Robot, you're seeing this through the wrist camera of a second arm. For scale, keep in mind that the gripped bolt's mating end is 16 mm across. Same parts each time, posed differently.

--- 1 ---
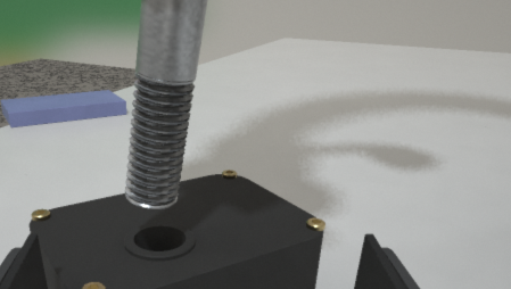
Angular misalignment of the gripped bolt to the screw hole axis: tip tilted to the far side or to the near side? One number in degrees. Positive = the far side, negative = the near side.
5
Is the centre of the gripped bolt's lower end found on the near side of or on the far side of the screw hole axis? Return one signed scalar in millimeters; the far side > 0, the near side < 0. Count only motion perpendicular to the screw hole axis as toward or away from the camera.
-2
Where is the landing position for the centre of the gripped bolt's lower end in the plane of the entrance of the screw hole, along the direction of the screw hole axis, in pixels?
[152, 241]
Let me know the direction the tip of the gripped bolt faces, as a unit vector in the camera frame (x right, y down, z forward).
[-0.15, 0.84, 0.52]

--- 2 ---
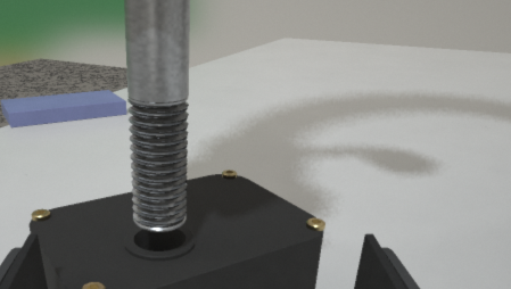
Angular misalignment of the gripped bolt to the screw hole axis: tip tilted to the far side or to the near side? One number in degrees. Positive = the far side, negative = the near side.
2
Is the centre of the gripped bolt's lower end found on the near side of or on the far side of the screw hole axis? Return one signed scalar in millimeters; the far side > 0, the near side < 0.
-6
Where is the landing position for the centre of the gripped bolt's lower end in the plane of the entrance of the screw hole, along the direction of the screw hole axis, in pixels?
[160, 247]
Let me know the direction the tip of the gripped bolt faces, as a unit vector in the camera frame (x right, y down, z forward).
[-0.02, 0.87, 0.49]

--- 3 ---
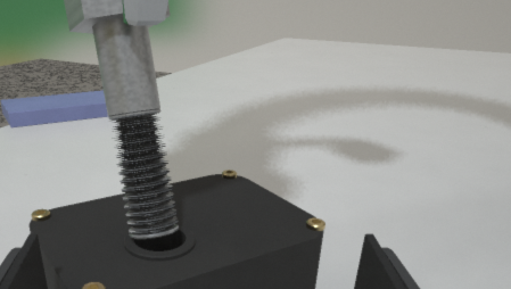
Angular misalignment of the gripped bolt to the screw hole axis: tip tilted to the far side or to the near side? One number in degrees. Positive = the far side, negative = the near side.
-16
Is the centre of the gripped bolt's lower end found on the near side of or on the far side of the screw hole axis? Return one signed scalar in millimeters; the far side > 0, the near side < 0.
-1
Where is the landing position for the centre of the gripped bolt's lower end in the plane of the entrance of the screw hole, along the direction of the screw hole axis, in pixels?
[154, 239]
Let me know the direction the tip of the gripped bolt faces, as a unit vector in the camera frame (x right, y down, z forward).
[0.14, 0.97, 0.22]

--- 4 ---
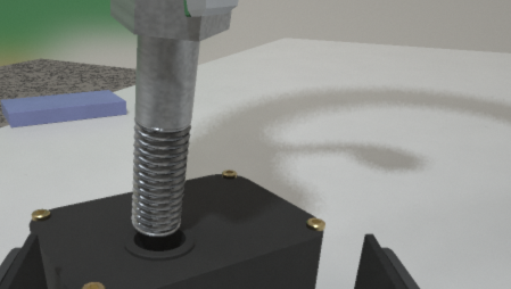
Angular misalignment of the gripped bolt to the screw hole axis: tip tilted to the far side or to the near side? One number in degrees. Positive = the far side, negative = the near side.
11
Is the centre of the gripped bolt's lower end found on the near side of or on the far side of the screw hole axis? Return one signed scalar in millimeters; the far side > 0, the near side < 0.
5
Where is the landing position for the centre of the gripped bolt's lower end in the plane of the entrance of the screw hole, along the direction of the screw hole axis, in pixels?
[156, 231]
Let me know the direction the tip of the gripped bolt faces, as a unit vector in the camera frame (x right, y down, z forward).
[-0.10, 0.79, 0.61]

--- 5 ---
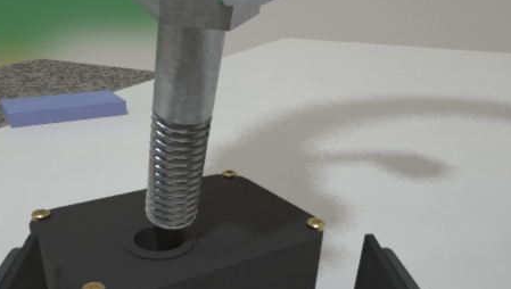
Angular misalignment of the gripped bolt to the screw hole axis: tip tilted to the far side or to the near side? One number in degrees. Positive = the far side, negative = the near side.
15
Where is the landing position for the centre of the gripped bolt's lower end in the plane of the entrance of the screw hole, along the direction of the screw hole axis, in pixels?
[171, 238]
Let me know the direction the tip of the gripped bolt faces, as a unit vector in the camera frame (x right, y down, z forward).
[-0.12, 0.73, 0.67]

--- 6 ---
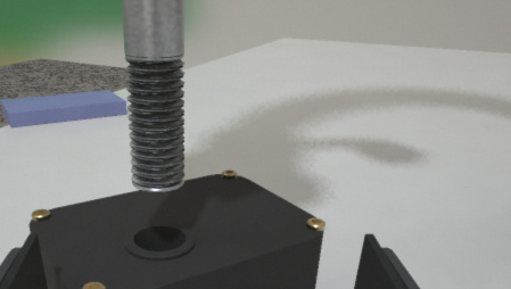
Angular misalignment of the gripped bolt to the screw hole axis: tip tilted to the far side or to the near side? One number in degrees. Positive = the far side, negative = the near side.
0
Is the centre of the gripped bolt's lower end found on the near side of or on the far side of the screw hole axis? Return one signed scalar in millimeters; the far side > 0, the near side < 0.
0
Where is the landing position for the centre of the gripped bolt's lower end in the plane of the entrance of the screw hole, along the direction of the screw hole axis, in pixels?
[159, 238]
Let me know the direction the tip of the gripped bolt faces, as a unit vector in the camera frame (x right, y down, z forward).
[-0.01, 0.89, 0.46]

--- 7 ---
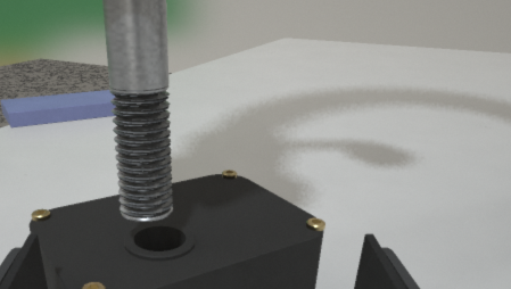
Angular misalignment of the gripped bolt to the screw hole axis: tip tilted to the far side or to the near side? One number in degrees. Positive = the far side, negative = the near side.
-2
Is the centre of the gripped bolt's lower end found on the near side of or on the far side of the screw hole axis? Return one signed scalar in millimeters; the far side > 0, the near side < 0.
-3
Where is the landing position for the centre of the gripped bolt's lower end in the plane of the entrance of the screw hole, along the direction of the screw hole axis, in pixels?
[148, 243]
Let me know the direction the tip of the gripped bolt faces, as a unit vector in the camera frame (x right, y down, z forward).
[0.01, 0.90, 0.44]

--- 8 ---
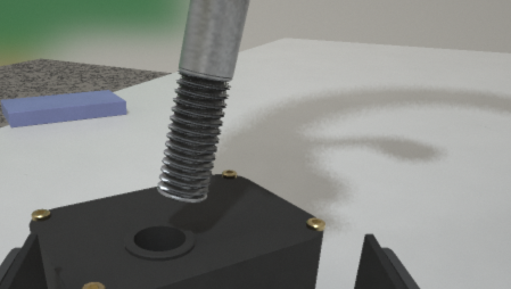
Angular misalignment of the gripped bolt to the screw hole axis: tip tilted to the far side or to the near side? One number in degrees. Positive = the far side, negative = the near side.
-4
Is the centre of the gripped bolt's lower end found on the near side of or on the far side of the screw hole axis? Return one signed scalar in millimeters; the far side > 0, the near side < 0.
3
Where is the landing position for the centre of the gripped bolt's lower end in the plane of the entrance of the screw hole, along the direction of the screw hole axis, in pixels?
[182, 232]
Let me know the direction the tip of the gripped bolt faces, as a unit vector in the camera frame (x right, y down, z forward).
[-0.19, 0.91, 0.38]
